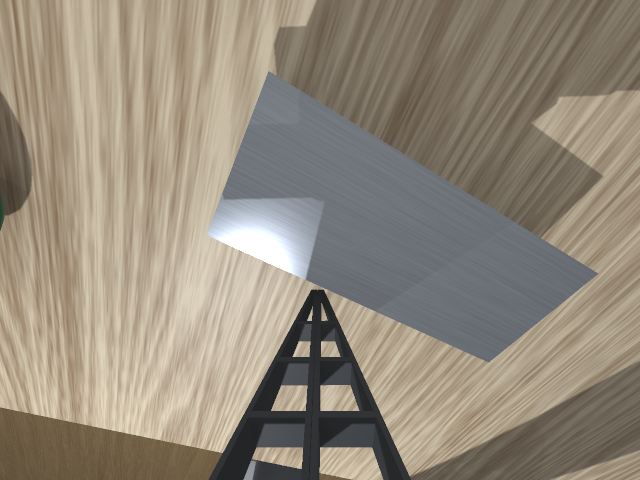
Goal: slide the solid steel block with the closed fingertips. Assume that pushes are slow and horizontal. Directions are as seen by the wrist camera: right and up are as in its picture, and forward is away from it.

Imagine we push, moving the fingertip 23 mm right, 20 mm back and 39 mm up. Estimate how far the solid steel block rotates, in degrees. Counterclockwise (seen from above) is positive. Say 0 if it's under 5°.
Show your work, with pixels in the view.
The push goes from (317, 295) to (368, 217).
In the view, it goes mostly up.
The center of mass is at (395, 234). Projected to the push's height, it's at (393, 230).
The push's line passes left of the center of mass.
Pushing up, left of the center of mass, turns it clockwise.
Answer: -19
